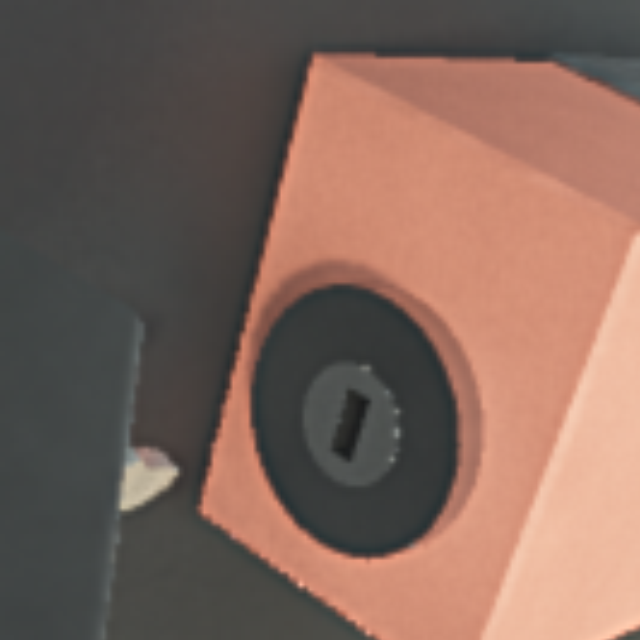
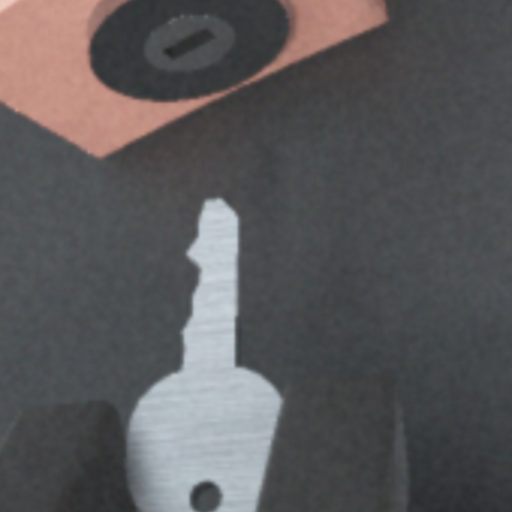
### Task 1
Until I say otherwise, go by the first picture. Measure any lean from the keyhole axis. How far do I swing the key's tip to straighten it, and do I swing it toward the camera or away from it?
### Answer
10.7°, toward the camera

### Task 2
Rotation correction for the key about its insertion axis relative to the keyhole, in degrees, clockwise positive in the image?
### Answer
-17.3

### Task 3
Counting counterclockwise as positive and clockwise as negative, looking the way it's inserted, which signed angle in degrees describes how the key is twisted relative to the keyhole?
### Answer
-17.3°
